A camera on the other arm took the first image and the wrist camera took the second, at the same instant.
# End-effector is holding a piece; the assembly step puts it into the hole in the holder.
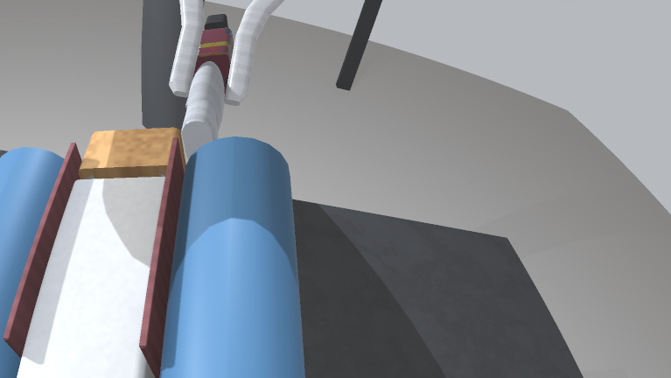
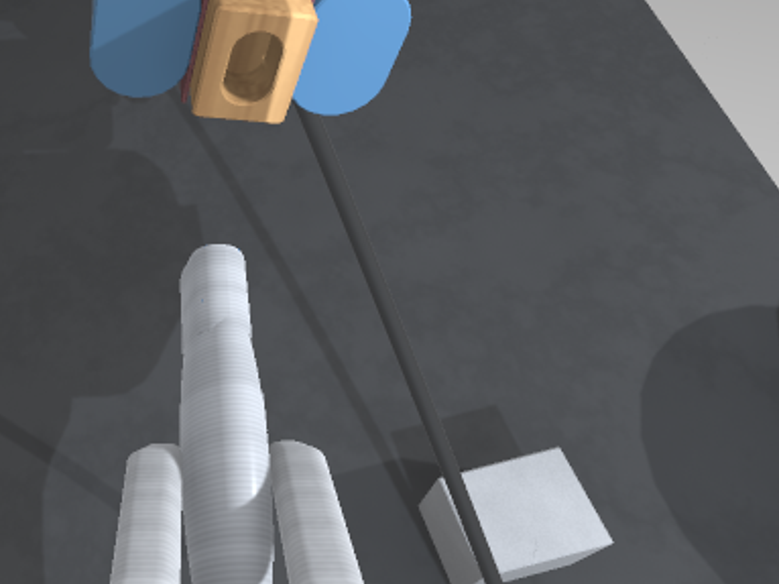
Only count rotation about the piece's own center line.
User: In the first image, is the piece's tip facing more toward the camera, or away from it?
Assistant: toward
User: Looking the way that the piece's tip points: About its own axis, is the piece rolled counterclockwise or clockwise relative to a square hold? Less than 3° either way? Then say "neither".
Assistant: clockwise
